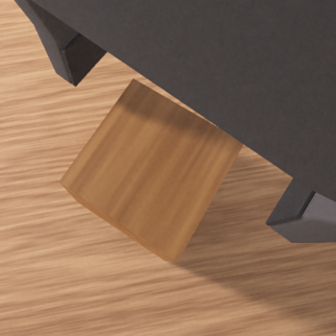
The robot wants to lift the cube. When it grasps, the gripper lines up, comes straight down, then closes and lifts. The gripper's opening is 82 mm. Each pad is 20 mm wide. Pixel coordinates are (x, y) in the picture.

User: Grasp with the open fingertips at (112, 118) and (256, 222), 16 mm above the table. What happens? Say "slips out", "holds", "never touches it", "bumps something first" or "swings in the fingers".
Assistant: holds
